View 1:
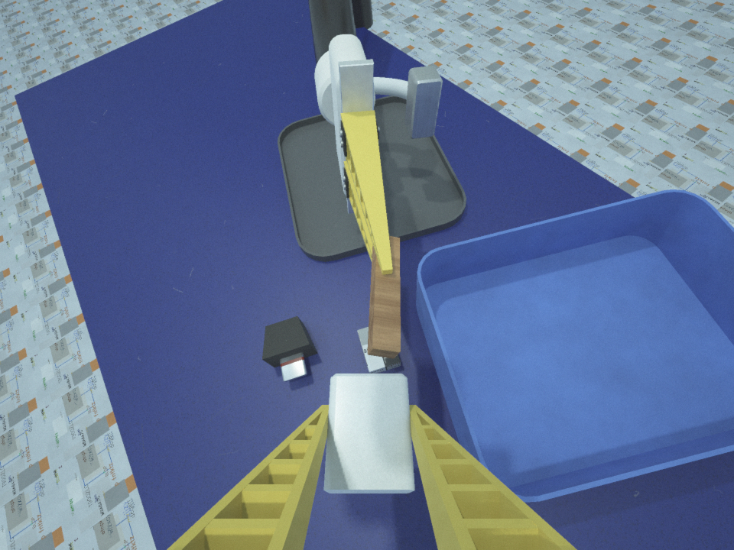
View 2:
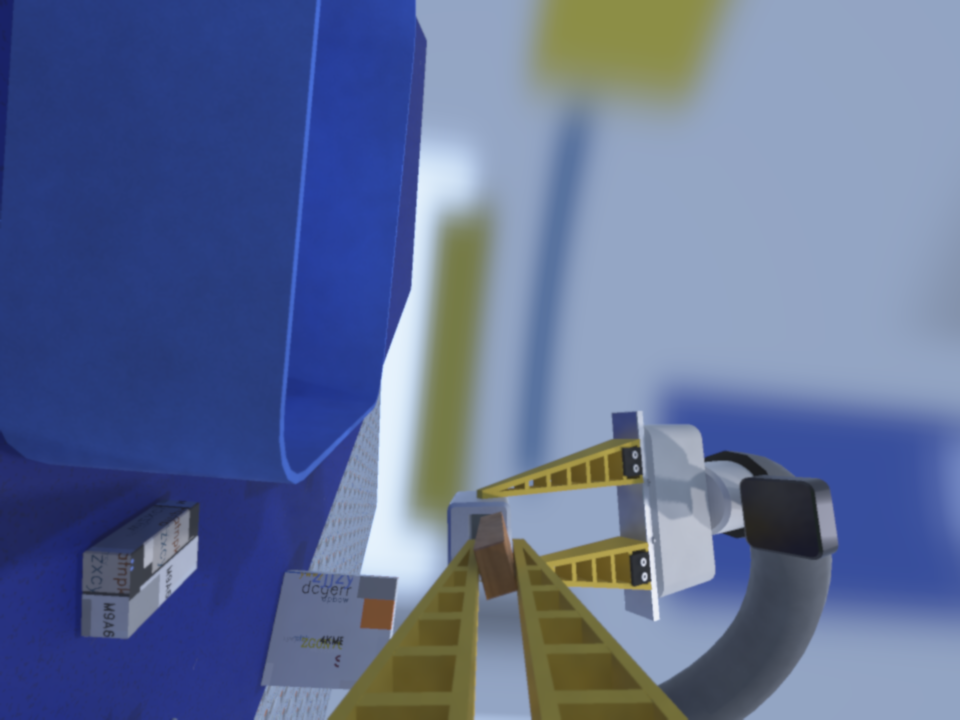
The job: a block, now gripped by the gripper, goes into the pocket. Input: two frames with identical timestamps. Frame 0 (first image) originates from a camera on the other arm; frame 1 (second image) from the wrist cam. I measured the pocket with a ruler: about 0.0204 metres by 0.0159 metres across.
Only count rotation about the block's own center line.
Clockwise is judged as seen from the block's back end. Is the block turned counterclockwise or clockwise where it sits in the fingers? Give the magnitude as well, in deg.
counterclockwise, 15°
